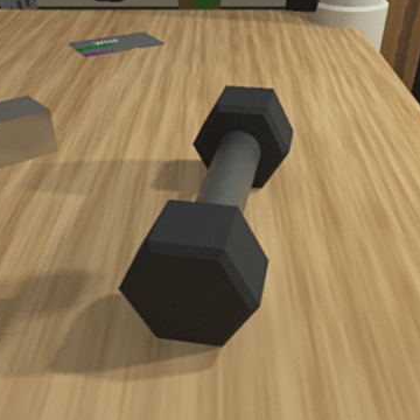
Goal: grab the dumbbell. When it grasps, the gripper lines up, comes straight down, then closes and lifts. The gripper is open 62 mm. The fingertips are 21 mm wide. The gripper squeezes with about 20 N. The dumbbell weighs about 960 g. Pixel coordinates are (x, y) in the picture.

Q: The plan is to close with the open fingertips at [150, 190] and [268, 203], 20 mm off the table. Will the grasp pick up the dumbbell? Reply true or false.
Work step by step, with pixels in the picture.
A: Way in: clear.
The fingers overlap it by 17 mm from their tips.
Width at the pads: 23 mm
Once gripped, the pads press on it head-on.
Weight: about 960 g
Center of mass: [224, 192], 3 mm horizontally from the middle of where it's gripped
The pads can hold that.
Answer: true
